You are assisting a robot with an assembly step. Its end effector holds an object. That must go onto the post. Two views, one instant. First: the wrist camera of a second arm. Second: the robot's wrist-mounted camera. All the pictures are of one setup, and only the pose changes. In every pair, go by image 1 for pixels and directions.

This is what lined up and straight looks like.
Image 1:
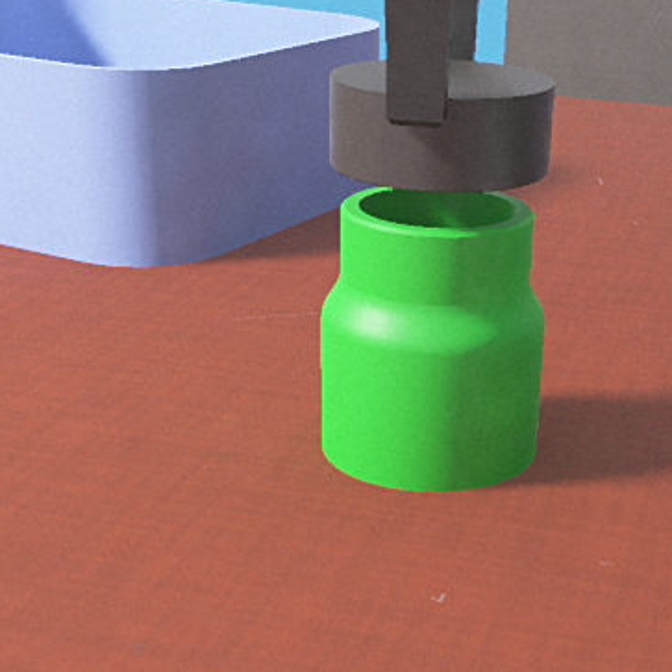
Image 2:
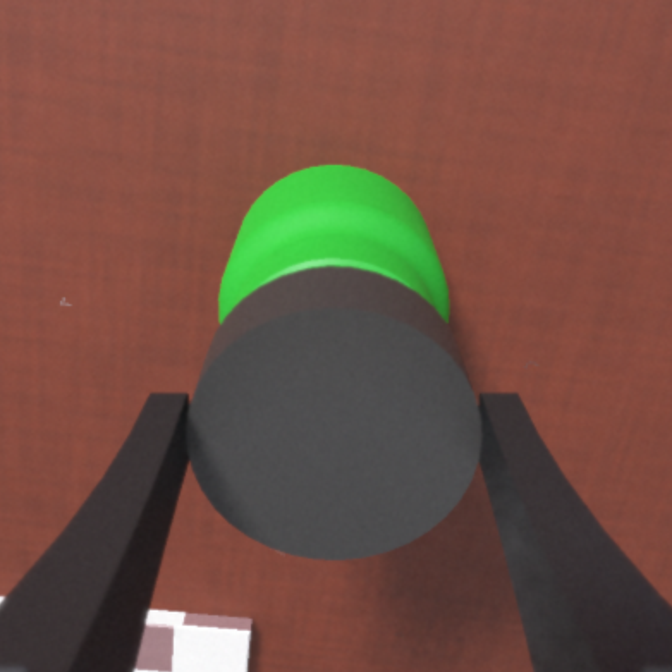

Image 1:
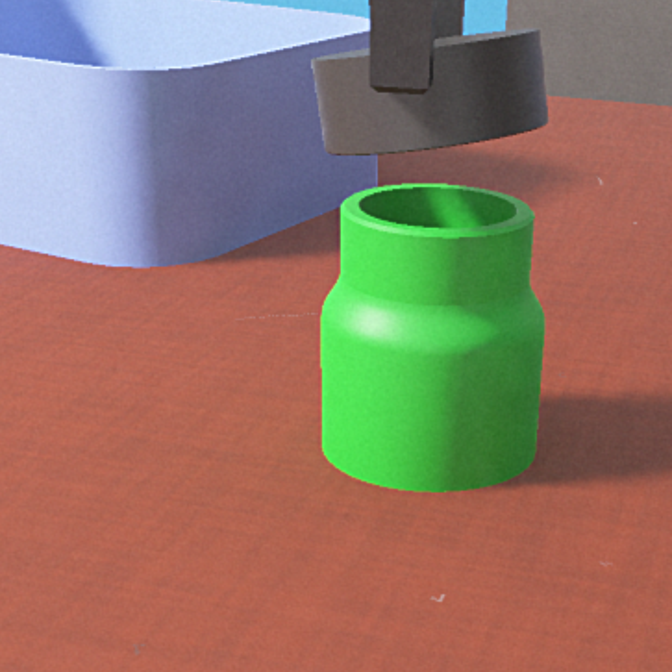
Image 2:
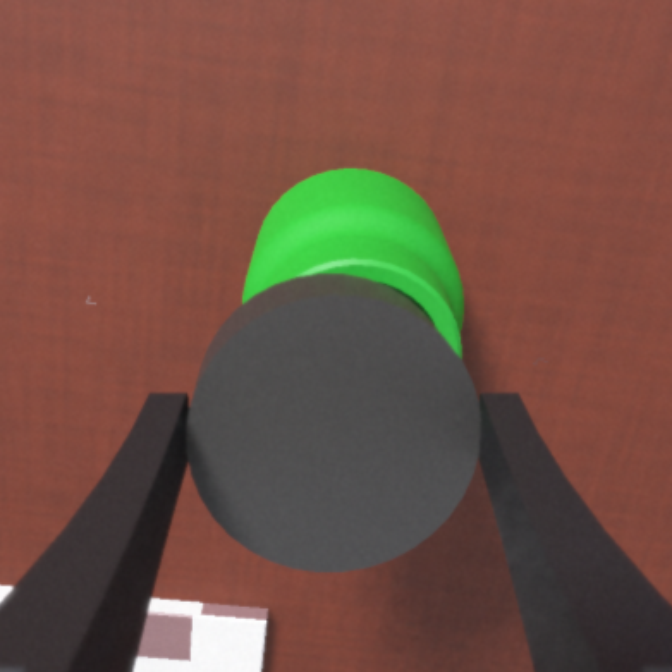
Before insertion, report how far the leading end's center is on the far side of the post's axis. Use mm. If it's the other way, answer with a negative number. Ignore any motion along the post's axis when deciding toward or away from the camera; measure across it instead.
-5.1
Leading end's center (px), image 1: (436, 136)
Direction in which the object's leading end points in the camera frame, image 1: [0.12, 0.92, 0.38]
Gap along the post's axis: 14.8 mm

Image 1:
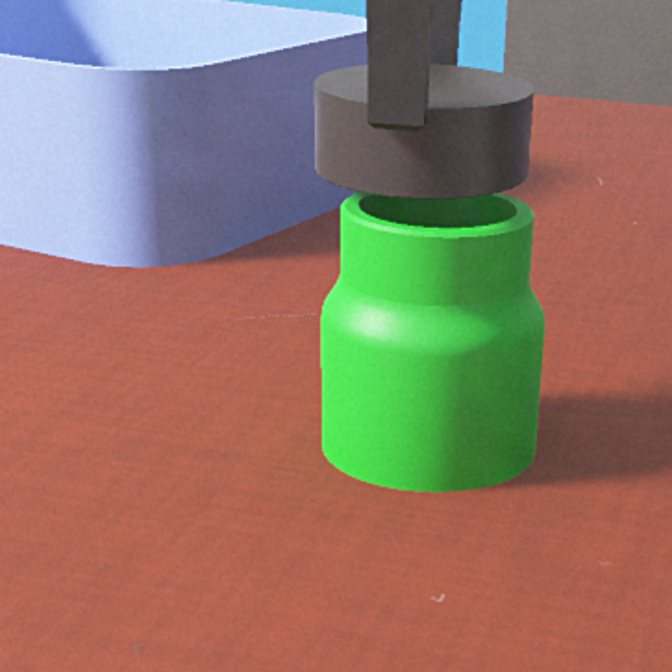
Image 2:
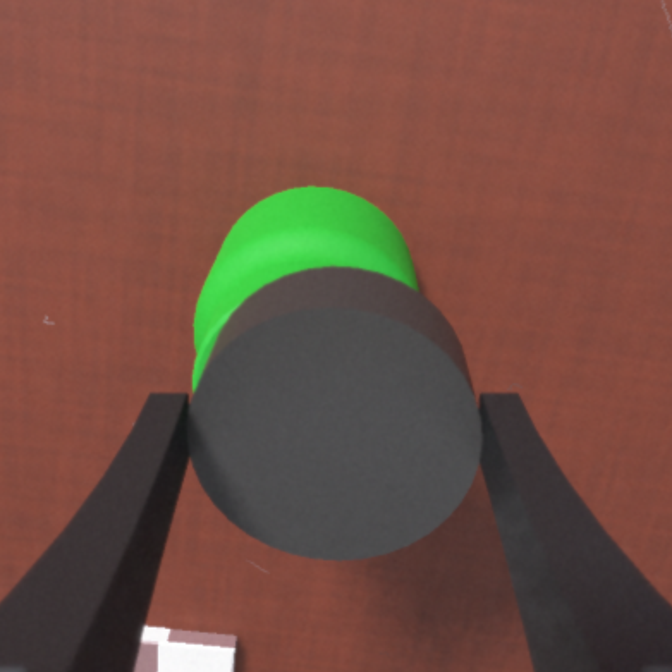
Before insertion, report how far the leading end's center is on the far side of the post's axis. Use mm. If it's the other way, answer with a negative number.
6.6
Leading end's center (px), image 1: (422, 170)
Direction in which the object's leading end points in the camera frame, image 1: [-0.03, 0.87, 0.50]
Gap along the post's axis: 5.6 mm

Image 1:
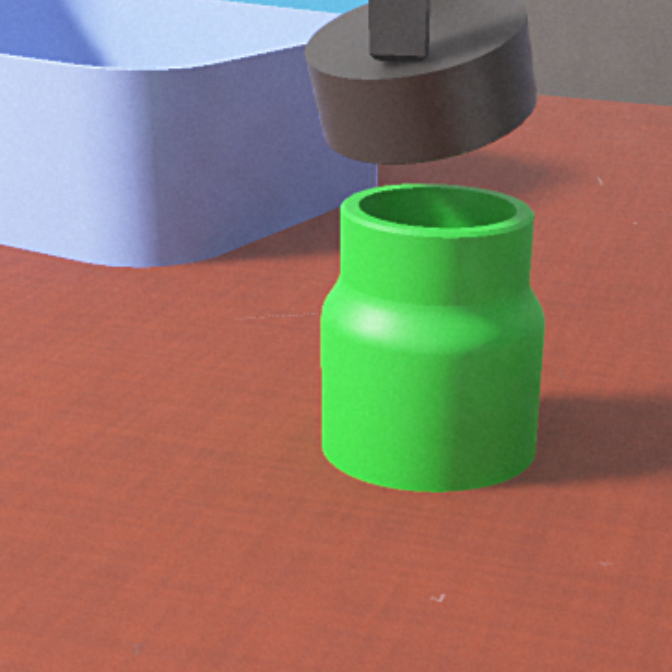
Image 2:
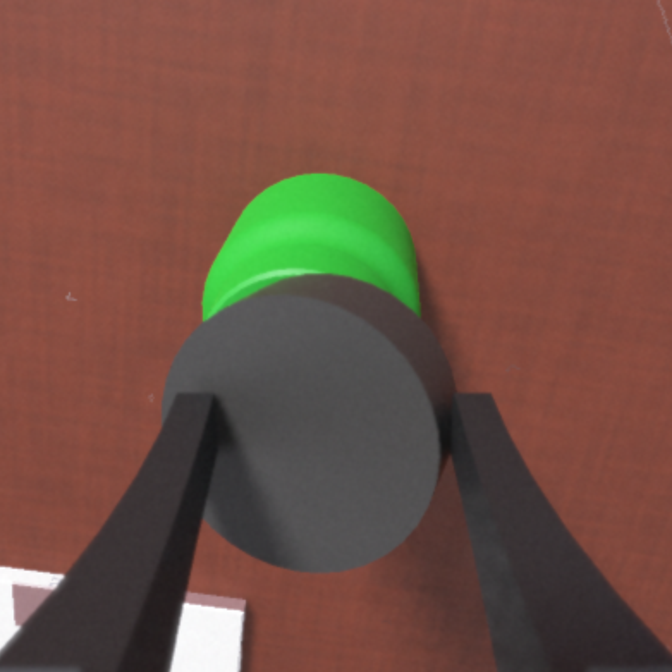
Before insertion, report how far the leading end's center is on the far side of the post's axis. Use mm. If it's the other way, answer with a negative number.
6.9
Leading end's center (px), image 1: (429, 113)
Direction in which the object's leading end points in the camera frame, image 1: [0.17, 0.74, 0.65]
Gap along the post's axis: 16.6 mm
